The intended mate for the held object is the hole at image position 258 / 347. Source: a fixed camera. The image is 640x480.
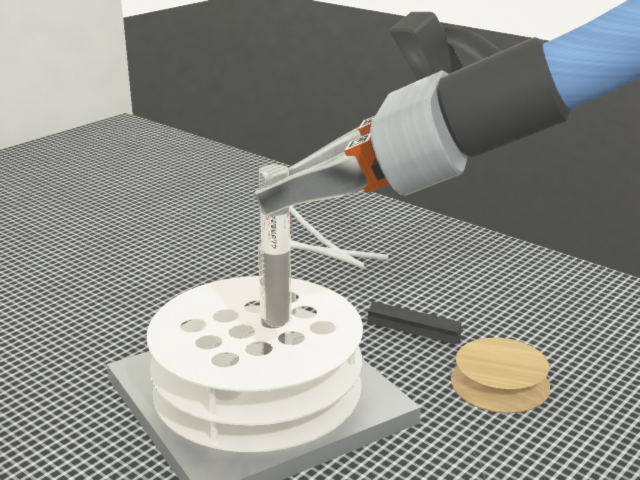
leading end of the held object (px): (277, 320)
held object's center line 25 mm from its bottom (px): (277, 289)
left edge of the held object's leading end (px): (265, 320)
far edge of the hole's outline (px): (258, 340)
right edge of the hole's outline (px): (272, 346)
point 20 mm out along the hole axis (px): (258, 324)
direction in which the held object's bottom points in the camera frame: [0.00, 0.90, 0.44]
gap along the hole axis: 26.2 mm
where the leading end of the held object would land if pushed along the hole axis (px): (278, 351)
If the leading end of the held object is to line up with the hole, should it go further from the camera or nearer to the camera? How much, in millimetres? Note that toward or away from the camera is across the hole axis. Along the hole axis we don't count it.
6.4 mm further
